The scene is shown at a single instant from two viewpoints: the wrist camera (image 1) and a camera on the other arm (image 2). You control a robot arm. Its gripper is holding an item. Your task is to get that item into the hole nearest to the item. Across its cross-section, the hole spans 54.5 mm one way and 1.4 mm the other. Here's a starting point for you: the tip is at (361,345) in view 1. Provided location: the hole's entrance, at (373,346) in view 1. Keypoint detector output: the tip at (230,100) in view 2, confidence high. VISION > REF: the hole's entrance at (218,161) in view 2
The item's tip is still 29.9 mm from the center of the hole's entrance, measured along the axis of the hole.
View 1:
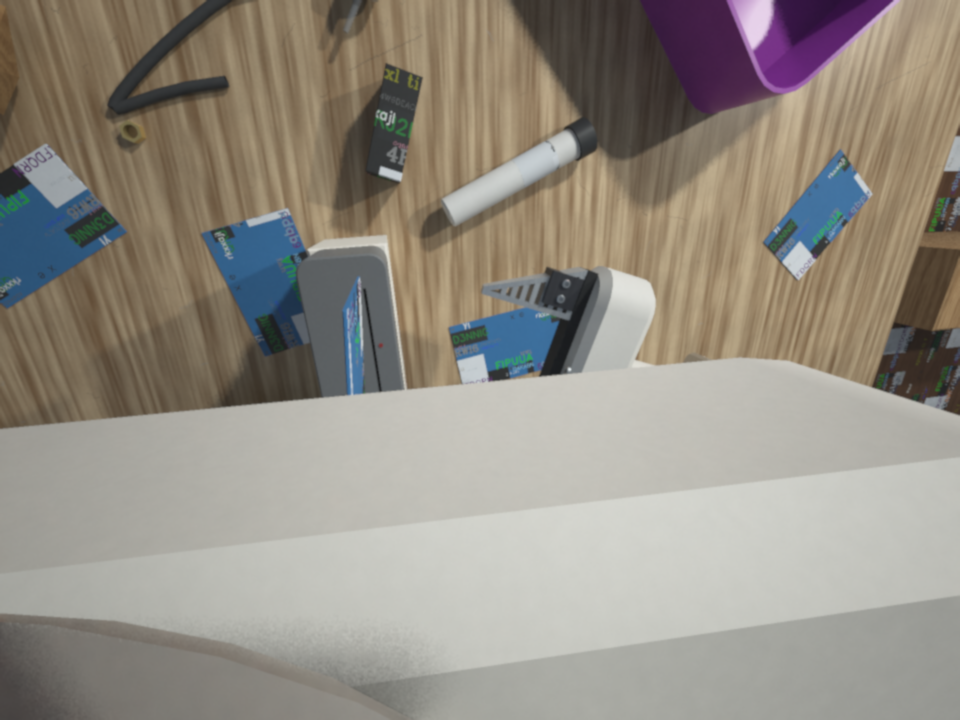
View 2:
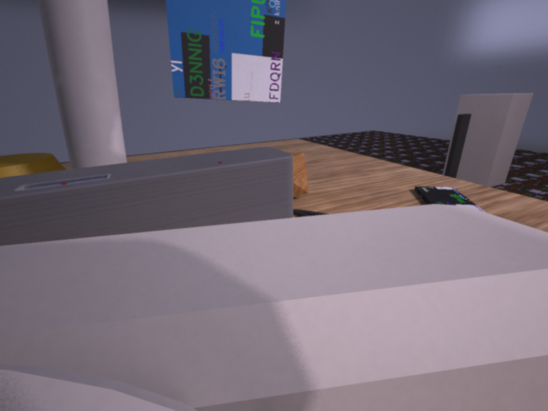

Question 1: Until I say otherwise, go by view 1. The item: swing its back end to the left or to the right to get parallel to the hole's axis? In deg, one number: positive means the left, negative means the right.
1

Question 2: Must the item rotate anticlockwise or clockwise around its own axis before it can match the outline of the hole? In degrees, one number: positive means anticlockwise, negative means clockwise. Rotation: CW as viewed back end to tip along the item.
6

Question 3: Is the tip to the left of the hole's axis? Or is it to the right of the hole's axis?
left

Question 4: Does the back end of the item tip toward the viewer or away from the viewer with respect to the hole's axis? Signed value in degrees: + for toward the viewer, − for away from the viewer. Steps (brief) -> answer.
Tip at (361,345)
50 mm back along its center line: (357,385)
If it were straight, that would be at (351,399)
The difference has a component of 13.8 px toward the viewer
At about 3.21 px/mm, that's 13.8 / 3.21 = 4.3 mm
Its back end leans asin(4.3 / 50) = 5° that way, so its tip points away from the viewer
Answer: 5

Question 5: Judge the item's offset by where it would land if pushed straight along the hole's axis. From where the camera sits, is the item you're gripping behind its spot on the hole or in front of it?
In front

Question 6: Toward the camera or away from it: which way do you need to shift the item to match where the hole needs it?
Away

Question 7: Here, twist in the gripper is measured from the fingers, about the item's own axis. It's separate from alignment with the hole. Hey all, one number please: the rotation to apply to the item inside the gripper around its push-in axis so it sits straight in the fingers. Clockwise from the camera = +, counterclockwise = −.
-6°
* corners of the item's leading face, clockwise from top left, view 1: (357,280), (360,280), (365,406), (363,406)
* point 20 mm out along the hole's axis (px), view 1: (371,360)
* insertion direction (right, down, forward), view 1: [-0.20, -0.34, 0.92]
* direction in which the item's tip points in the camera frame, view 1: [-0.24, -0.26, 0.94]
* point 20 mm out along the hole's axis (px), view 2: (214,122)
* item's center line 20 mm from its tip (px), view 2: (230,55)
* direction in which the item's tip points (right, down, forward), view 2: [-0.06, 0.92, 0.39]
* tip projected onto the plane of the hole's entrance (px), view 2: (235,158)
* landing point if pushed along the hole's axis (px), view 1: (365,325)
